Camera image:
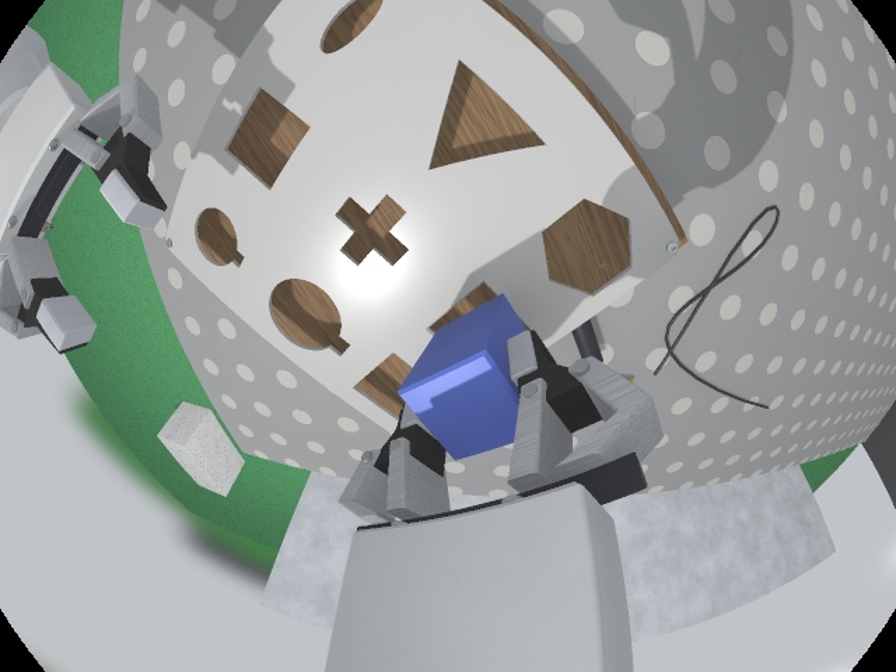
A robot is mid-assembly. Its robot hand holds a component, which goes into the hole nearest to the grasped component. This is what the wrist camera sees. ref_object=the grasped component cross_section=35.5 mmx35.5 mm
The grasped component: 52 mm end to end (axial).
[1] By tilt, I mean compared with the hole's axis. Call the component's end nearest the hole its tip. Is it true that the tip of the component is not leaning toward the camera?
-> Yes

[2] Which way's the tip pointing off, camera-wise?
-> Away from the camera.

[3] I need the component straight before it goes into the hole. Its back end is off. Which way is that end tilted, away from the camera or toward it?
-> Toward the camera.

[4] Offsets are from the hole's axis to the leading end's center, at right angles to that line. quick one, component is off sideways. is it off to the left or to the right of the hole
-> to the right

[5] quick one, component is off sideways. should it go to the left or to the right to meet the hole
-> to the left

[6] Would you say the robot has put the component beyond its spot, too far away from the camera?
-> Yes

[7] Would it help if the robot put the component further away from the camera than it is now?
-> No

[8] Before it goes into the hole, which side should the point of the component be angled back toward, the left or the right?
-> It should be angled back toward the left.

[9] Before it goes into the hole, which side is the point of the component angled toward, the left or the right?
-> It's angled toward the right.

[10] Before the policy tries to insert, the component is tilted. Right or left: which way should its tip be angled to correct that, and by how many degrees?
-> Left, 8 degrees

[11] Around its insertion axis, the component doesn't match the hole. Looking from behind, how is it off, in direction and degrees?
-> Clockwise by 9°
